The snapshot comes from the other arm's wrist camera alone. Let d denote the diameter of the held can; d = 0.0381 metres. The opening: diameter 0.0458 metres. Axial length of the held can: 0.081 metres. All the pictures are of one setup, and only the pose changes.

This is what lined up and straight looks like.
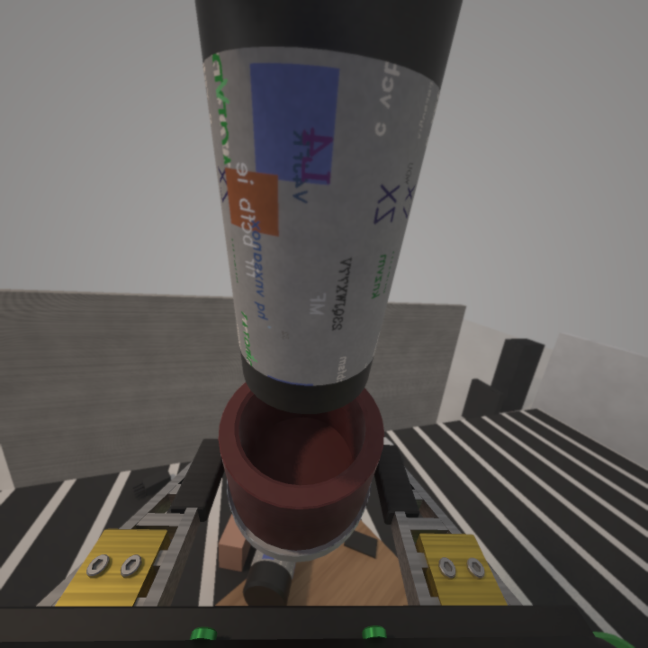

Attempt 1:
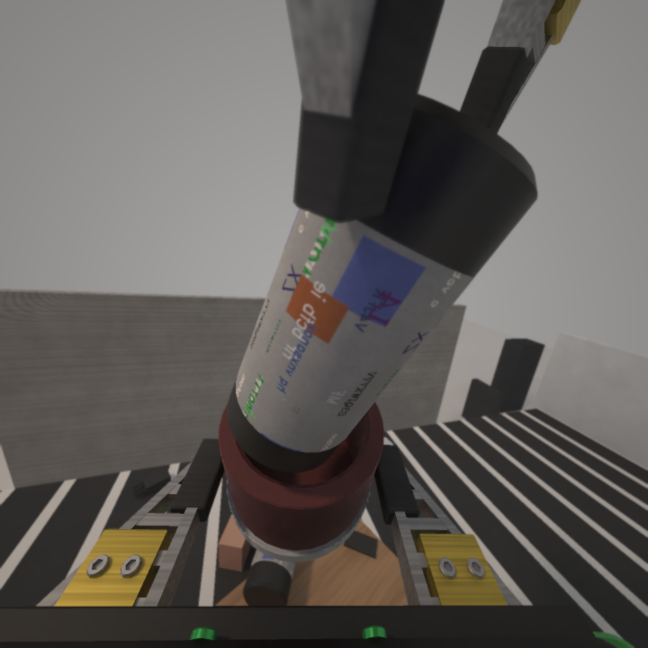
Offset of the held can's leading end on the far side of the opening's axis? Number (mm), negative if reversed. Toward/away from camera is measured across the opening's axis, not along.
-5
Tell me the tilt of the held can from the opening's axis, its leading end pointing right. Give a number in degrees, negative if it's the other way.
-19.9
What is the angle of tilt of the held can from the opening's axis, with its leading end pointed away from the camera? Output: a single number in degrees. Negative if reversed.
-0.9
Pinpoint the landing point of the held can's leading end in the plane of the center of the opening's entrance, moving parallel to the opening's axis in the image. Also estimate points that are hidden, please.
x=285, y=428

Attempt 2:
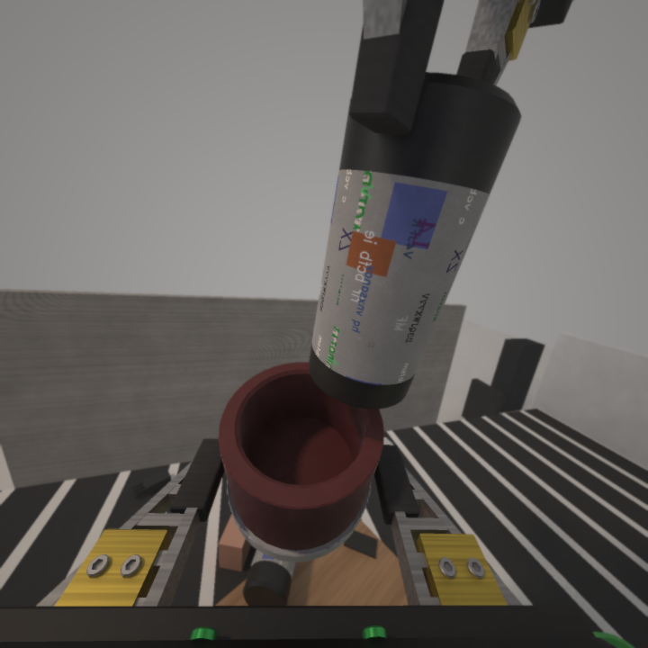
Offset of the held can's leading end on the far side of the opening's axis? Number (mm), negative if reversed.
+14
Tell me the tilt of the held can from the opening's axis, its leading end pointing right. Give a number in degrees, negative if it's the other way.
-3.5
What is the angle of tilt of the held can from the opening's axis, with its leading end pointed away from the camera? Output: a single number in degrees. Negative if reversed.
-5.7
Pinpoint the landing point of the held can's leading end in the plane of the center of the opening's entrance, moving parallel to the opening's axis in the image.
x=352, y=394

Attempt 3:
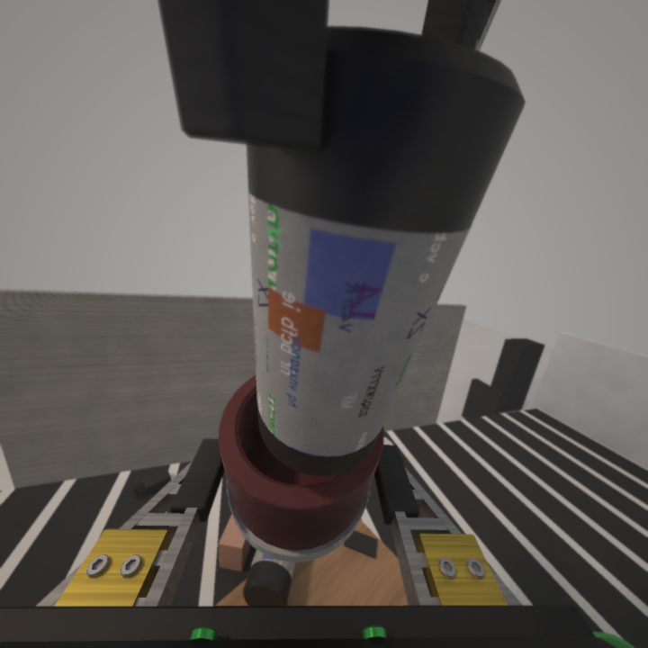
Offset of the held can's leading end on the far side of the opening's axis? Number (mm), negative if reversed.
-6
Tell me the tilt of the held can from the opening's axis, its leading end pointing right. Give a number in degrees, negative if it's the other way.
-2.5
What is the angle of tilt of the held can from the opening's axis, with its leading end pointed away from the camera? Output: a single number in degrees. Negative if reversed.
+1.7
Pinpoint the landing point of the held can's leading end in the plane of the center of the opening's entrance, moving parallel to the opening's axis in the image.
x=316, y=432

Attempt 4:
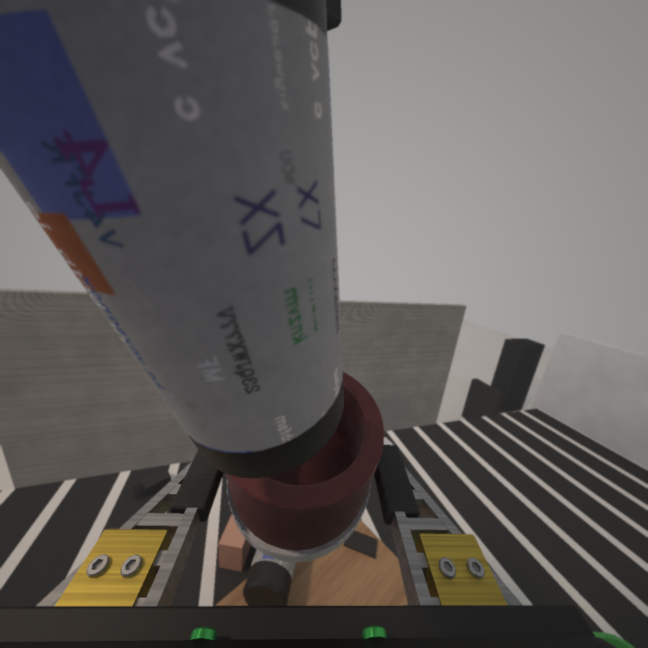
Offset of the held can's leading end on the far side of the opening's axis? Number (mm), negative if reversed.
-13
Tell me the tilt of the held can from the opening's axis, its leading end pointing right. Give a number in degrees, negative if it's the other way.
+9.2
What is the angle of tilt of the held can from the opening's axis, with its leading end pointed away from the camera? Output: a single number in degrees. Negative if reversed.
+1.4
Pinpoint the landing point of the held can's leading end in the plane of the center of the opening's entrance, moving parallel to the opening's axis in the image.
x=274, y=452

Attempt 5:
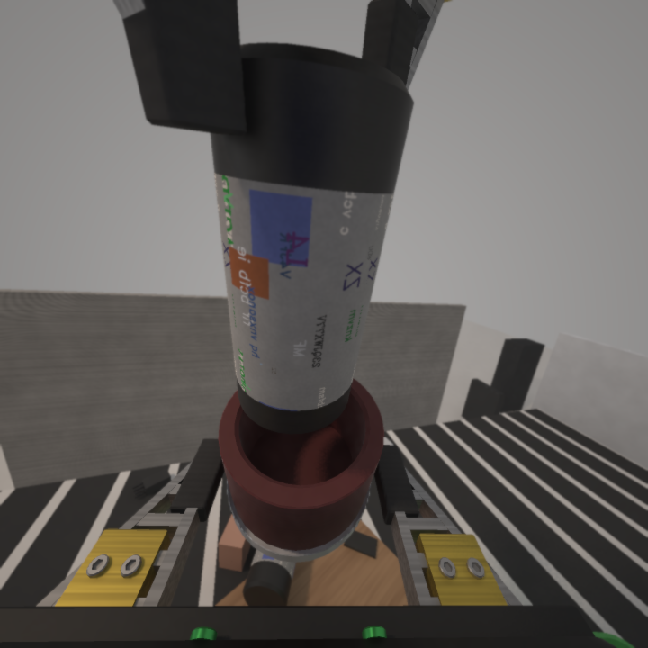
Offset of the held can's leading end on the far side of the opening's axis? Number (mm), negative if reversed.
+4
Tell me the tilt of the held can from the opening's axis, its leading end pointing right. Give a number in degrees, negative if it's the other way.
-1.3
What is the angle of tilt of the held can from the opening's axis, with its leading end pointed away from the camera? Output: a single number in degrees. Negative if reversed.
-1.6
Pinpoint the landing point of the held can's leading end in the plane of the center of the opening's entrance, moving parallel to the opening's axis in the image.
x=294, y=407

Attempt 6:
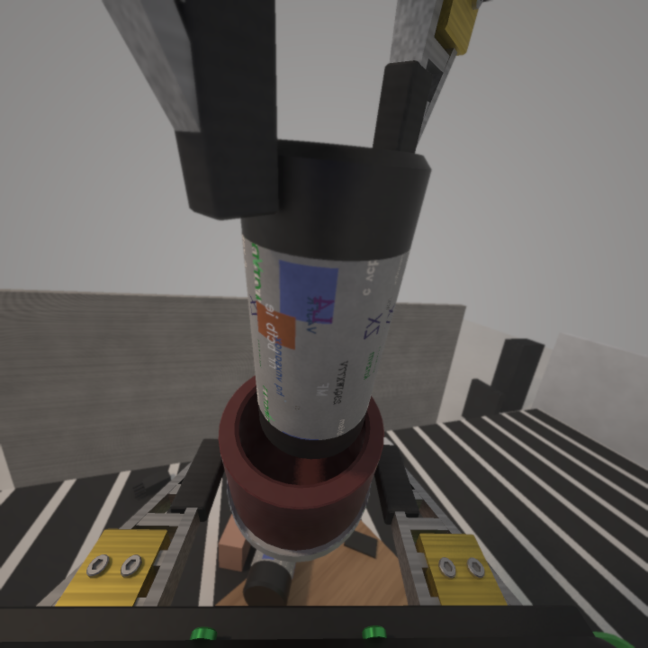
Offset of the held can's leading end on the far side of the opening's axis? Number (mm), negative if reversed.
+2
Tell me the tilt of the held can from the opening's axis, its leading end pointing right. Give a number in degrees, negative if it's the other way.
+0.1
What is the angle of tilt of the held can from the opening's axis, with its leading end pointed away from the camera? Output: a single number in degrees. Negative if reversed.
0.0
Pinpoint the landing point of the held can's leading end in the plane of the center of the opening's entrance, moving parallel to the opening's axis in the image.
x=312, y=411

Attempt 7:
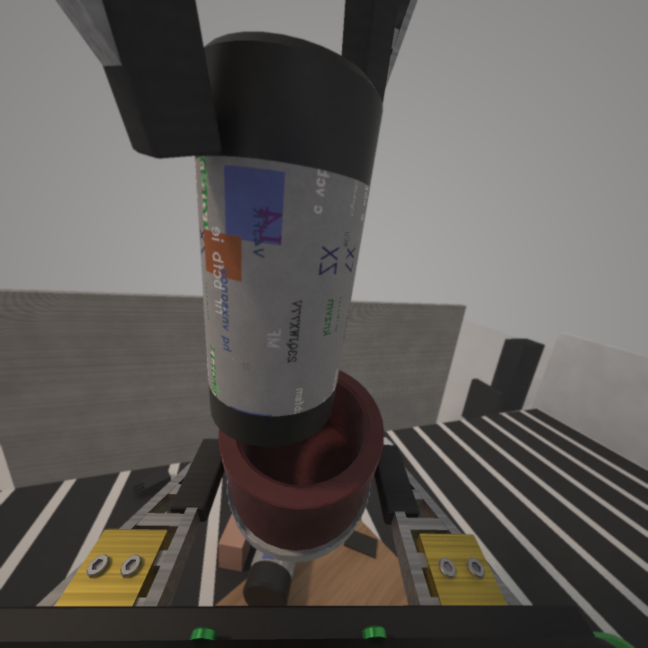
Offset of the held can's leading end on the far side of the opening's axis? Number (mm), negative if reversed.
-3
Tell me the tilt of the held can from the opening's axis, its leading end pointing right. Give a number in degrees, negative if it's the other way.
-3.5
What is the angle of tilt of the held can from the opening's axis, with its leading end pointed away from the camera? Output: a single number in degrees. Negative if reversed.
-10.7
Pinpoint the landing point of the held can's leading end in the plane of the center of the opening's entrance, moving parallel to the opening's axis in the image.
x=275, y=423
